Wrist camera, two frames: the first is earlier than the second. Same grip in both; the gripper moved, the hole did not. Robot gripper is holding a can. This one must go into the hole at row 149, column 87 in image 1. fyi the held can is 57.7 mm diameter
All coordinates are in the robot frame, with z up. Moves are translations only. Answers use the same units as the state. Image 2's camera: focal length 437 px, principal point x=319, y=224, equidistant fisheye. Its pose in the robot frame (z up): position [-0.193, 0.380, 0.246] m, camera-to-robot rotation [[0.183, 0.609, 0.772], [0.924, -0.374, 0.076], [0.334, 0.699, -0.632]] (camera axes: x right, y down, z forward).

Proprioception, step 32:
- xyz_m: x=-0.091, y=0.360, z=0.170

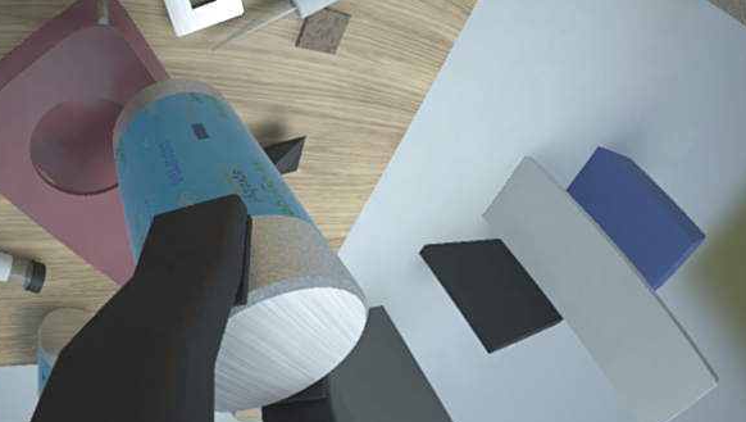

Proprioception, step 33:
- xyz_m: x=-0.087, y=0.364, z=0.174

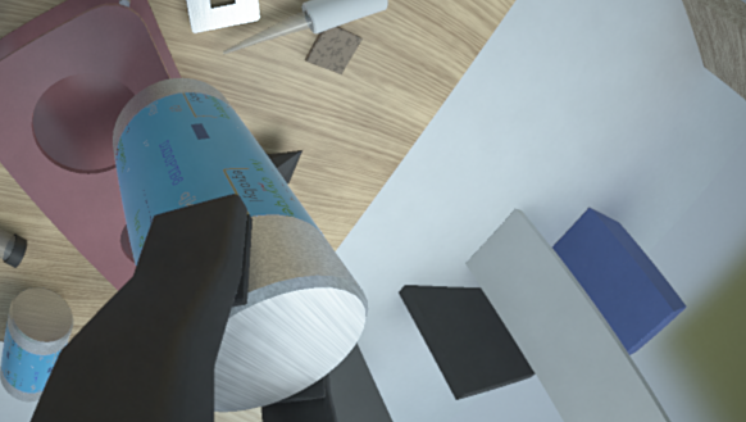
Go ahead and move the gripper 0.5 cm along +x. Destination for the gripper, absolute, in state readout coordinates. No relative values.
x=-0.082, y=0.364, z=0.174

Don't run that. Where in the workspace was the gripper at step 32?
x=-0.091, y=0.360, z=0.170

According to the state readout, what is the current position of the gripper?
x=-0.087, y=0.364, z=0.174
